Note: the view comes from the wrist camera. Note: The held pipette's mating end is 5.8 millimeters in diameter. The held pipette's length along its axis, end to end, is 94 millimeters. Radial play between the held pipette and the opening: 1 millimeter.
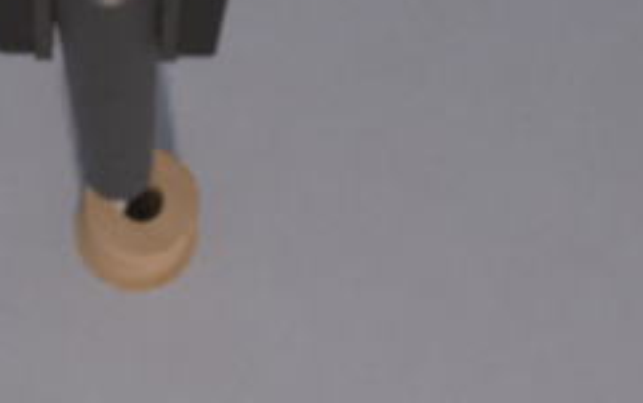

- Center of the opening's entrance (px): (141, 200)
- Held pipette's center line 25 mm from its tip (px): (118, 168)

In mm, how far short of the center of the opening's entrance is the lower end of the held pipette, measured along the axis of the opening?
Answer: Unclear from nearly end-on: probably 0 to 7 mm. A look from the side would settle it.
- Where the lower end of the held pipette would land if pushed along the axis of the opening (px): (120, 210)
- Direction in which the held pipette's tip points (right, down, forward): [-0.01, 0.31, 0.95]
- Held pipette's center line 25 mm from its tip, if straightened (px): (123, 171)

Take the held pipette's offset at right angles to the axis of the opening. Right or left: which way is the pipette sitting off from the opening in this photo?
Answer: left
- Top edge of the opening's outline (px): (141, 178)

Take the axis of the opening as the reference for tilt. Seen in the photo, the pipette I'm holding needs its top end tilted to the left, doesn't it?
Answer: No

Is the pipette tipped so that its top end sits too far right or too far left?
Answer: left

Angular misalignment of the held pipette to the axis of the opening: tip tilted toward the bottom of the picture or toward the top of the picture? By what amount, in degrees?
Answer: 1.2 deg down

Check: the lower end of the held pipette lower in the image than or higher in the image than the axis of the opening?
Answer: Lower

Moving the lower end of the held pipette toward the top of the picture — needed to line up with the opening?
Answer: Yes
